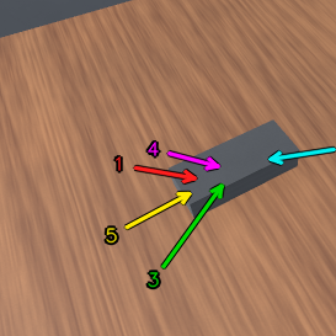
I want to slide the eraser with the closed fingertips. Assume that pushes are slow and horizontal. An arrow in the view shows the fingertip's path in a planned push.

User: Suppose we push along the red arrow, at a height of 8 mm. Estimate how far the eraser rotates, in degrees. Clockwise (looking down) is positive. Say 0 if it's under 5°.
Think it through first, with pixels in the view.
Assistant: The push goes from (135, 167) to (194, 178).
In the view, it goes mostly right.
The center of mass is at (235, 167).
The push's line passes below the center of mass.
Pushing right, below the center of mass, turns it counterclockwise.
Answer: -13
